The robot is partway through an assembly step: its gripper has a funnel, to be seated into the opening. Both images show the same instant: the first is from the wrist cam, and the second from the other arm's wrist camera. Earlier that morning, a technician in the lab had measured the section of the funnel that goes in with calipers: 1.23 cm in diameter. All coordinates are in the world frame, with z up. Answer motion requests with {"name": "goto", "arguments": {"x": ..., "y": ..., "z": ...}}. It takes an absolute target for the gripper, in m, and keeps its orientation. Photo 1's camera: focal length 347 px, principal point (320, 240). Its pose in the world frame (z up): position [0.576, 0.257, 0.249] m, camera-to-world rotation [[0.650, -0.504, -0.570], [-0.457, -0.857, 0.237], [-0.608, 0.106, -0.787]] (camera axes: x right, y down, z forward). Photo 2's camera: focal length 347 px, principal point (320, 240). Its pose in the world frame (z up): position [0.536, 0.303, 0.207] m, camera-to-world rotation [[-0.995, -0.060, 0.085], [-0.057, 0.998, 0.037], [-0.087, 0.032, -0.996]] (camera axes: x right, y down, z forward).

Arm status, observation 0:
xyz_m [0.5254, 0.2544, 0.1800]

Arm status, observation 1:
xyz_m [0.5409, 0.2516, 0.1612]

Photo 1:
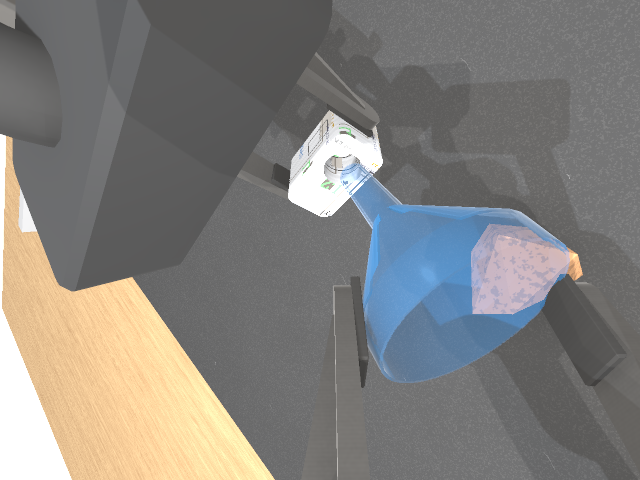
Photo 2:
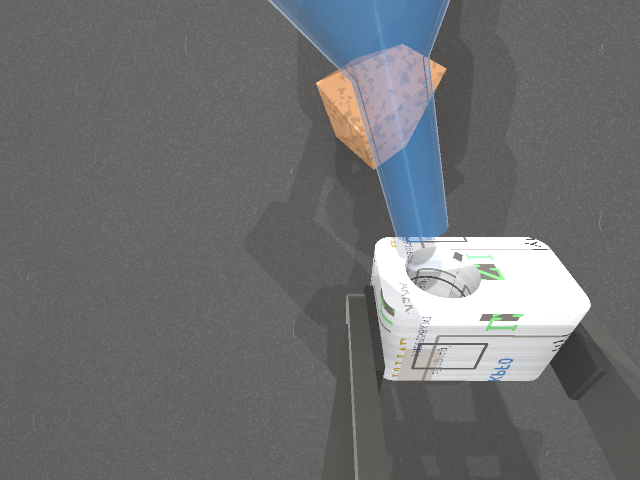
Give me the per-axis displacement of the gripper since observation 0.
[0.0155, -0.0028, -0.0188]
